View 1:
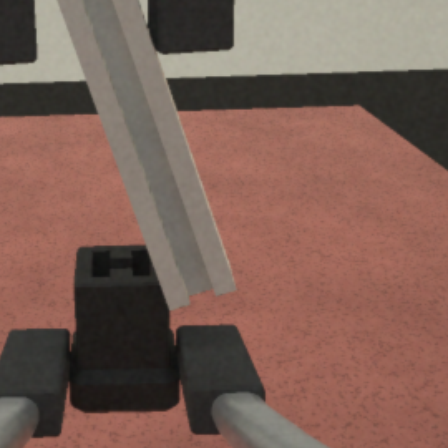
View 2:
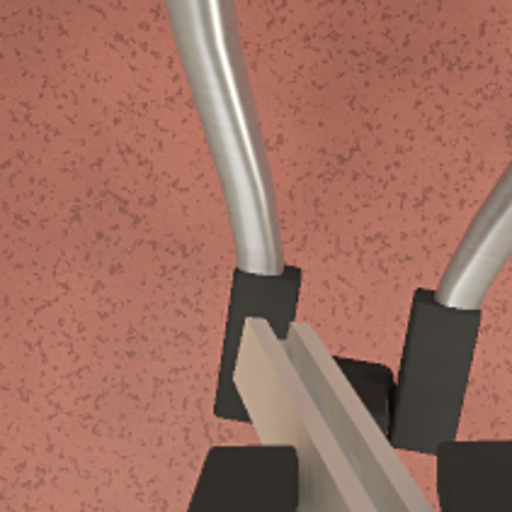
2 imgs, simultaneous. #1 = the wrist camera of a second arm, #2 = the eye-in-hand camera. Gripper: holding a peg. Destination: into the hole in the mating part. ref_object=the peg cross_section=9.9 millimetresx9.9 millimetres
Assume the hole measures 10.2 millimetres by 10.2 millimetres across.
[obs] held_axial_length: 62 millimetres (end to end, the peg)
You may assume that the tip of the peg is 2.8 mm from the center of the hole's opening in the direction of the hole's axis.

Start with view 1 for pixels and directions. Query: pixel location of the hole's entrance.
(121, 263)
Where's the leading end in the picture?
(201, 288)
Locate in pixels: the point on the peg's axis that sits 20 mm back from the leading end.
(157, 163)
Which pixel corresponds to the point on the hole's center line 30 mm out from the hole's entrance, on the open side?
(116, 88)
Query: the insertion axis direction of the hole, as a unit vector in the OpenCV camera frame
[0.03, 0.95, 0.30]
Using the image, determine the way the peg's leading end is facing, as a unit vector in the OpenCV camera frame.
[0.34, 0.92, 0.18]
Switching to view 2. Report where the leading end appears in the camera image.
(271, 350)
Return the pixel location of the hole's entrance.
(332, 455)
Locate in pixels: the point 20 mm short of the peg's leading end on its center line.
(304, 411)
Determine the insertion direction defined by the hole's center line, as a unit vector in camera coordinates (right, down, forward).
[0.04, -0.11, 0.99]
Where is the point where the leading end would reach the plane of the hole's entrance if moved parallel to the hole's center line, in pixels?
(272, 345)
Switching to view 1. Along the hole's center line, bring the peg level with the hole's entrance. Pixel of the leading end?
(201, 305)
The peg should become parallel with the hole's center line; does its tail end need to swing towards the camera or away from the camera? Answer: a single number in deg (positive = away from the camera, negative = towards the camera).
-5.1
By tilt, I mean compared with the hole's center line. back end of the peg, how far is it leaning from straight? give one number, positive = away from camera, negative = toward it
+5.1°
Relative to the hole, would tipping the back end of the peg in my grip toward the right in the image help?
Yes
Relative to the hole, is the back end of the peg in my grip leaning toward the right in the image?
No
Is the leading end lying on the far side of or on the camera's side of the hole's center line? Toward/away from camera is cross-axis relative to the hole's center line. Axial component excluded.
camera's side
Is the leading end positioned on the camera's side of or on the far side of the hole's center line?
camera's side
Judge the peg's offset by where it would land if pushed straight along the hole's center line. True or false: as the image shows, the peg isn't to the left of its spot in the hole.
True
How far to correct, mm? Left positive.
13 mm
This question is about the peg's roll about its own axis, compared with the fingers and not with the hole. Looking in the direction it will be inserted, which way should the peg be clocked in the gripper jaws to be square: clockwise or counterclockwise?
Counterclockwise
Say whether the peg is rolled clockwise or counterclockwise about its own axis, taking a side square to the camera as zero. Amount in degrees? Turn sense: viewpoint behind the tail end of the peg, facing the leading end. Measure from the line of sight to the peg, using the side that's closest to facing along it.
clockwise, 4.1 degrees
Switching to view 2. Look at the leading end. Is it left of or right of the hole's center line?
left
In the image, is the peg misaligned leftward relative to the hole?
Yes
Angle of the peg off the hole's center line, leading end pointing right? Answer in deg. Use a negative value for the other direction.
-17.9
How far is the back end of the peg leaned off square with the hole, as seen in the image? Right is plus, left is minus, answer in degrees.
17.9°
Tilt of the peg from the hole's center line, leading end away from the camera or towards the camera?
towards
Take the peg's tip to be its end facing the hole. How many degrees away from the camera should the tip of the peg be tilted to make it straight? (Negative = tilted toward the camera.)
6.5°
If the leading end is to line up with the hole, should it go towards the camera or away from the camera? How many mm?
away, 16 mm
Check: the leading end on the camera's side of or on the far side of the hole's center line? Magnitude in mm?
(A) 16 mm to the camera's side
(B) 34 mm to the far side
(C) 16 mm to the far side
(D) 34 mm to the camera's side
A
